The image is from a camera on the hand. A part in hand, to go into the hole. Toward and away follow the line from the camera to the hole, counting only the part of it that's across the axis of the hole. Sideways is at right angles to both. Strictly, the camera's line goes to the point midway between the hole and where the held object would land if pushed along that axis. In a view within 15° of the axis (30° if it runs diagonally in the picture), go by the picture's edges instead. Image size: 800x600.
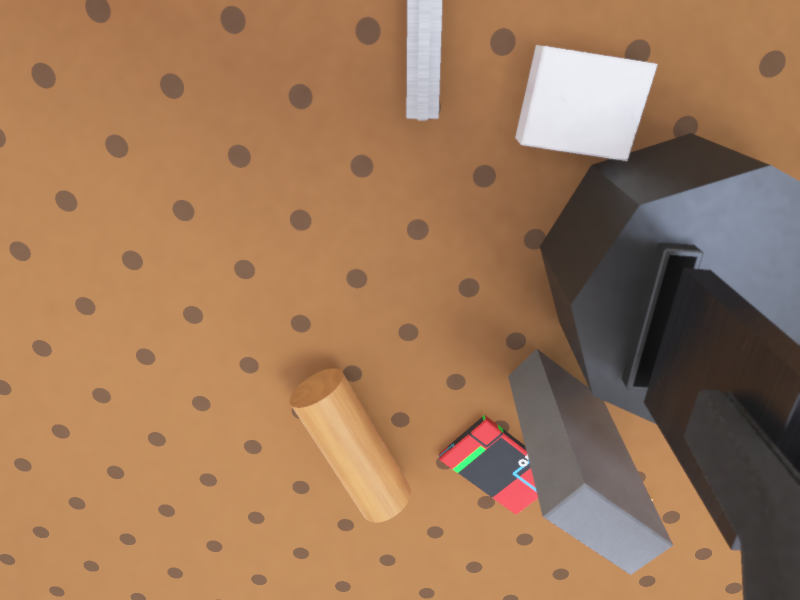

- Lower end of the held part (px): x=674, y=339
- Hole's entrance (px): x=663, y=325
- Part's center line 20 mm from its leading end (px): x=710, y=383
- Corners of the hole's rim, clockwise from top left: x=669, y=254, x=697, y=256, x=657, y=388, x=632, y=386
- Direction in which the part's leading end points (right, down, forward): [0.03, -0.44, 0.90]
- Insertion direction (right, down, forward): [0.03, -0.43, 0.90]
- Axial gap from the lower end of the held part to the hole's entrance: 7.8 mm
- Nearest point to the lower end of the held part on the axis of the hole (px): x=674, y=339
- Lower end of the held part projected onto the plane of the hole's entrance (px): x=663, y=325

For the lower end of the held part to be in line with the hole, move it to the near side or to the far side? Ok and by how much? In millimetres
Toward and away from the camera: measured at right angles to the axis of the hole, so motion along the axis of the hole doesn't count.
0.0 mm
